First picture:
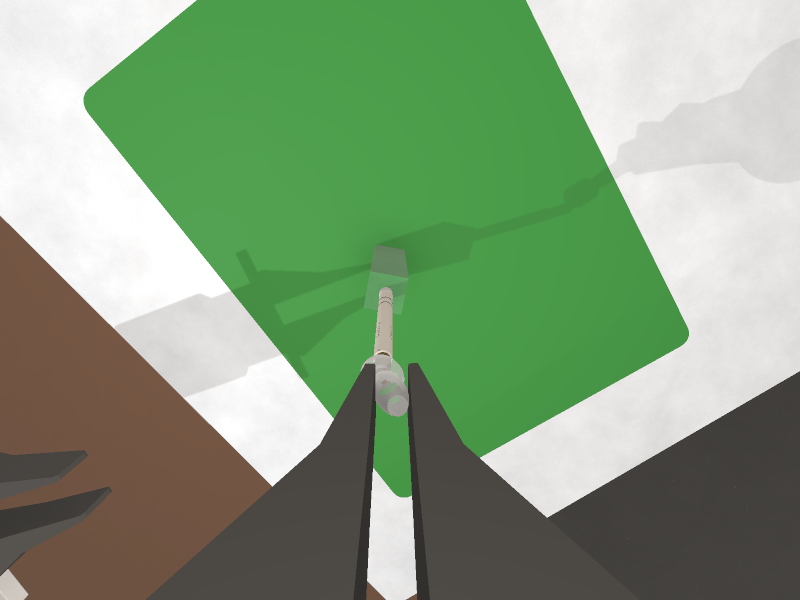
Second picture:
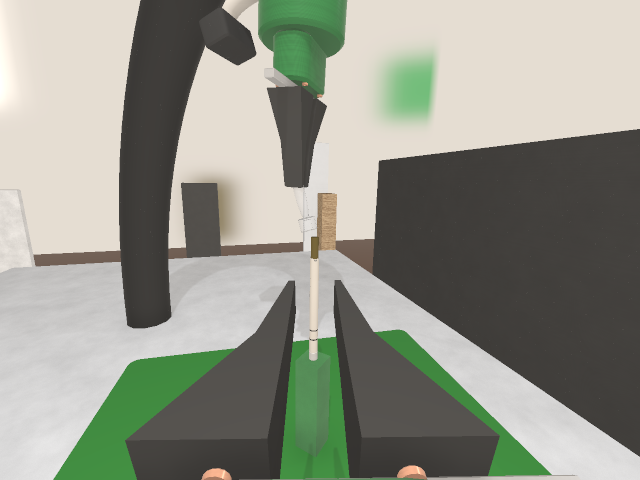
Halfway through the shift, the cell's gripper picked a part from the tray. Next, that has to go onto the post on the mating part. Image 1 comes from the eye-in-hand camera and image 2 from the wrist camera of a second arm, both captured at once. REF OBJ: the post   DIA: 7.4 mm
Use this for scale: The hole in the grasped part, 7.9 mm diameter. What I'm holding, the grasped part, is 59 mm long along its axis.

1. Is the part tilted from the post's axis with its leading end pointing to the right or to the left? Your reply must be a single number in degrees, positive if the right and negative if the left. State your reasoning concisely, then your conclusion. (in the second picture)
Leading end at [309, 230]
30 mm back along its center line: [301, 199]
If it were straight, that would be at [309, 197]
The difference has a component of 8.5 px to the left
At about 1.09 px/mm, that's 8.5 / 1.09 = 7.8 mm
Its tail end leans asin(7.8 / 30) = 15° that way, so its leading end points to the right
So: 15
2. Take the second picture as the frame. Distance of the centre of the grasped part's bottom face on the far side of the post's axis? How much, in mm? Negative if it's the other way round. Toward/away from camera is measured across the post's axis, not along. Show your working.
The second picture: leading end at [309, 230], post at [314, 237]
The first picture: leading end at [380, 374], post at [381, 380]
Let g be the gap along the axis, d the offset away from the second picture's camera, and s the offset to the right in the second picture
s ≈ -5.3 mm
In the second picture it looks 6.2 mm out along the axis: 0.98 g + 0.2 d = 6.2
In the first picture it looks -0.7 mm across the axis (right is positive): 0.91 d + 0.41 s = -0.7
Solving: g = 6.0 mm, d = 1.6 mm
So: 1.6
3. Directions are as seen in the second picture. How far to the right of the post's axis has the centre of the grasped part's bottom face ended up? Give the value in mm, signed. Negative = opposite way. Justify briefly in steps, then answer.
Leading end at [309, 230], post at [314, 237]
Gap along the axis ≈ 6.0 mm
Pushed straight on, it lands at [309, 236]
Its miss has a component of 5.7 px to the left
Scale that way ≈ 1.07 px/mm
Offset = 5.7 / 1.07 = 5.3 mm
So: -5.3
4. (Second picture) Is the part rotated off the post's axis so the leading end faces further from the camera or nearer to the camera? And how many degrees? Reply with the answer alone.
Nearer, 13 degrees
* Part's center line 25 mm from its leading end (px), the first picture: [386, 384]
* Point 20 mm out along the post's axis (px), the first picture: [380, 406]
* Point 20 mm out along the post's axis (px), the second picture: [315, 215]
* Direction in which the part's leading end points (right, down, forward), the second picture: [0.25, 0.97, 0.00]
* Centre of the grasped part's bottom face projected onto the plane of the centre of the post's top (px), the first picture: [380, 367]
